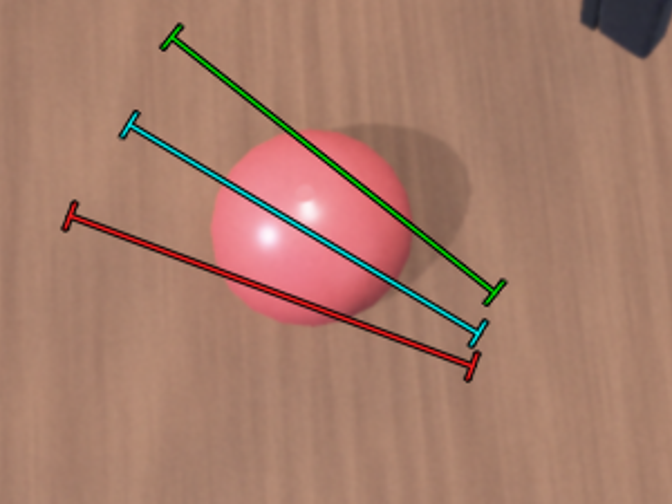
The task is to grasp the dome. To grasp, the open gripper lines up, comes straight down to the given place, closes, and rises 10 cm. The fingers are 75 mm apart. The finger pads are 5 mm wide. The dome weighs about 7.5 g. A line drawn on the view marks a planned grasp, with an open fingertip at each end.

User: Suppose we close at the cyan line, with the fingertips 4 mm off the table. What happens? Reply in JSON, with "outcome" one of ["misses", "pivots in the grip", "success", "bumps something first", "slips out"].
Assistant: {"outcome": "success"}
